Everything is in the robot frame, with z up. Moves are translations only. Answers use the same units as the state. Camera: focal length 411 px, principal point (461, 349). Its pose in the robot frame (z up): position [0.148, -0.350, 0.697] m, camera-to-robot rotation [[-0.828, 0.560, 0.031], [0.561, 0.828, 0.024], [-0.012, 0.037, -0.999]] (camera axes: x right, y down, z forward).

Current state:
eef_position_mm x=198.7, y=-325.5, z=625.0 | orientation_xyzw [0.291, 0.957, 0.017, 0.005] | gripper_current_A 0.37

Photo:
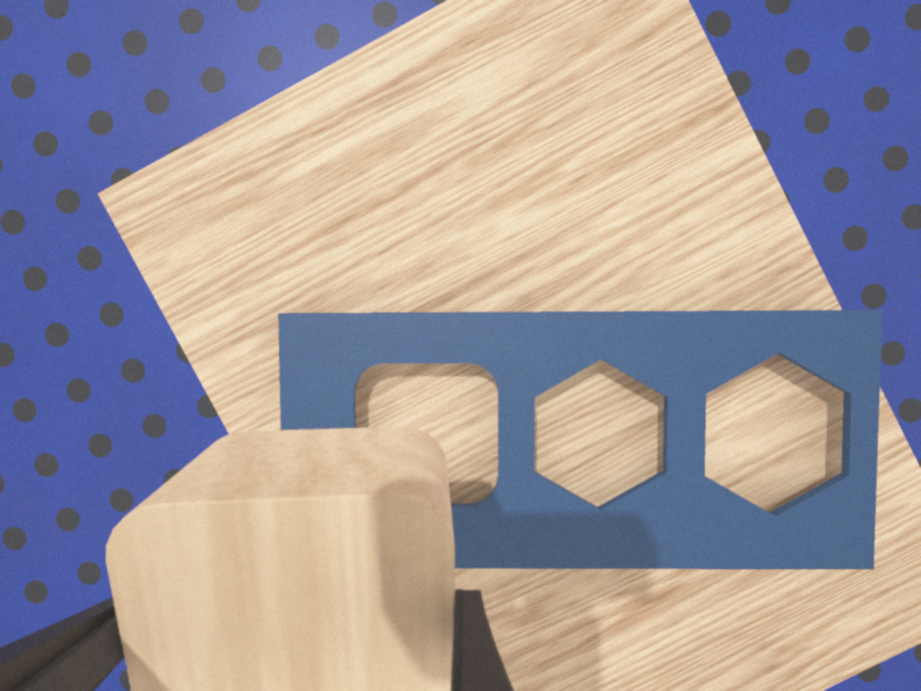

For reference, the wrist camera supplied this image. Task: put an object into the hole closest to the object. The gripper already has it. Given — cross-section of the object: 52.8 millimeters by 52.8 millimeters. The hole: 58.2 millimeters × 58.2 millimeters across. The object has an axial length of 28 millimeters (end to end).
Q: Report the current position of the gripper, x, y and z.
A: x=198.7, y=-325.5, z=625.0
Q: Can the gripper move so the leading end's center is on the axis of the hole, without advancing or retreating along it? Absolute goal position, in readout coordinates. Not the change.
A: x=183.4, y=-322.1, z=625.0
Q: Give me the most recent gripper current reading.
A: 0.37 A
